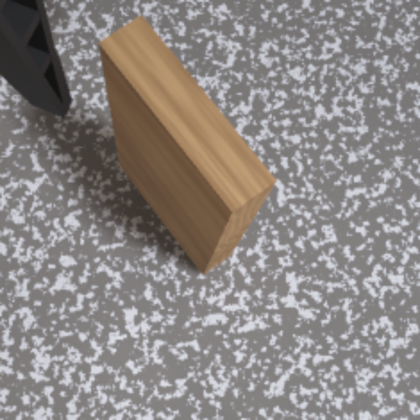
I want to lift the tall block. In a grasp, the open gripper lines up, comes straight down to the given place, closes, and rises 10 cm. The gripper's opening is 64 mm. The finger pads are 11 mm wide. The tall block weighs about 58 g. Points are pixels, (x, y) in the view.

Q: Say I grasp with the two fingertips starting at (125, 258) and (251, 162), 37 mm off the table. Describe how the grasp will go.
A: It's held firmly, and lifts cleanly.
